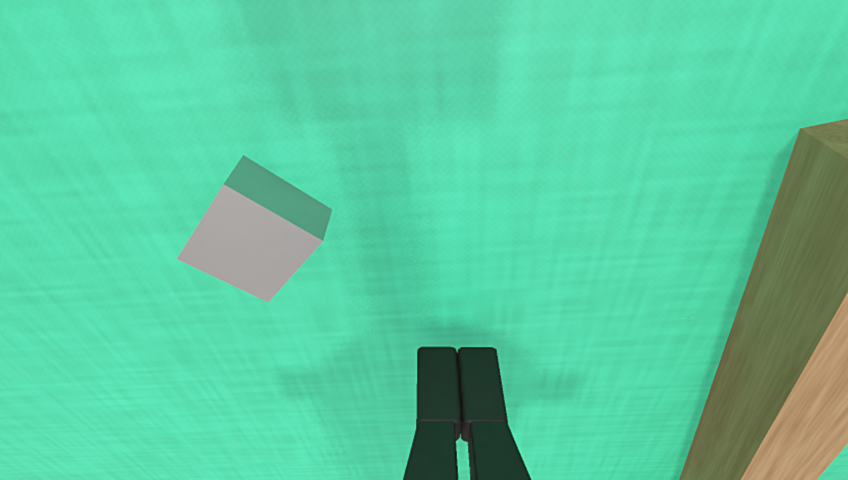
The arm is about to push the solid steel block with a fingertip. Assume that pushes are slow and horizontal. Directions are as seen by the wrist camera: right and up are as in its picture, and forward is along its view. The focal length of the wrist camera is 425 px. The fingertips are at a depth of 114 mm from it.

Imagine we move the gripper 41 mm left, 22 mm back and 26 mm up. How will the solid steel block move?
It slides, and turns clockwise by about 35° (seen from above).

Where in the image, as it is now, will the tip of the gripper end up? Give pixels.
(275, 264)

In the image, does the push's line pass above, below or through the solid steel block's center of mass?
Below it

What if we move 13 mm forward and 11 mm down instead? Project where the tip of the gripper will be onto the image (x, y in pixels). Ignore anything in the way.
(452, 383)
